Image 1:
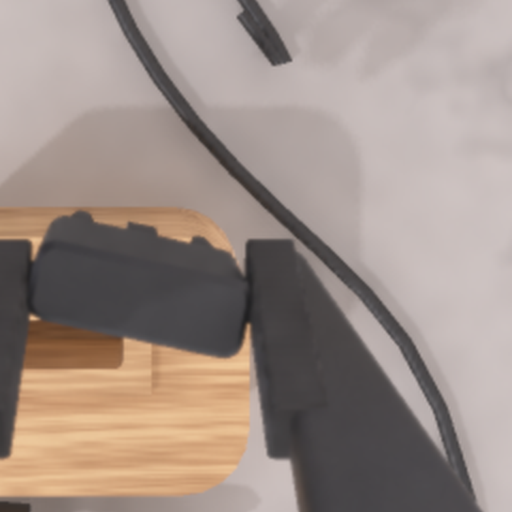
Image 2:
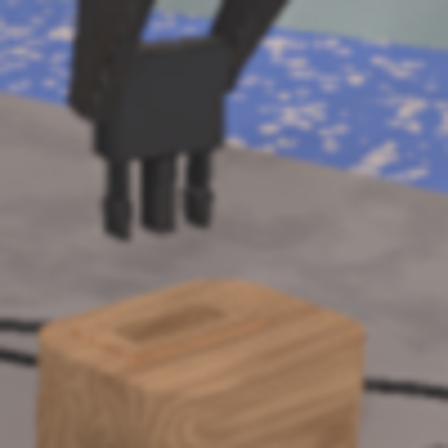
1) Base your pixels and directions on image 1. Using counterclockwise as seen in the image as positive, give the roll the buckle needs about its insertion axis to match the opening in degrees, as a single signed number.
12

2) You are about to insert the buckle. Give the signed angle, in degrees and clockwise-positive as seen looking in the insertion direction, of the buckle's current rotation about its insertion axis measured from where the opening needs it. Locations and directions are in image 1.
+12°

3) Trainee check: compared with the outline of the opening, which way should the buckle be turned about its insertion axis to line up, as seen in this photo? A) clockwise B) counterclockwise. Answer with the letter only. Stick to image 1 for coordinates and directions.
B

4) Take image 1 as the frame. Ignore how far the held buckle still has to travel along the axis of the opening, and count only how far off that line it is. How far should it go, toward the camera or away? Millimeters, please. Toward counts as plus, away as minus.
-22.0 mm

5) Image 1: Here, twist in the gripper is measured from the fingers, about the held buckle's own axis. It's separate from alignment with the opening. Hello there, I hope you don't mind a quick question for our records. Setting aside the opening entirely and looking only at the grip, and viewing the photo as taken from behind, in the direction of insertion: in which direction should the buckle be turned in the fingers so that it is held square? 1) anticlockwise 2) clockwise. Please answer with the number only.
1

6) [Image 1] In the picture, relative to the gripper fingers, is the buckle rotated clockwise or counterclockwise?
It's rotated clockwise.

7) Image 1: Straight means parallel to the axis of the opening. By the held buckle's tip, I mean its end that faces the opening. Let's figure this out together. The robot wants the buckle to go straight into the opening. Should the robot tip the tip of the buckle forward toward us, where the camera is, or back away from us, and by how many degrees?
Forward toward us, 3 degrees.

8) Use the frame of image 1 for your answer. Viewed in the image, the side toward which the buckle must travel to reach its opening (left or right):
Left

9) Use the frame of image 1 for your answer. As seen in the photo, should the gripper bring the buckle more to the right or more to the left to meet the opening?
It should bring it more to the left.

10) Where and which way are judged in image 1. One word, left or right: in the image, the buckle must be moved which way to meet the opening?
left
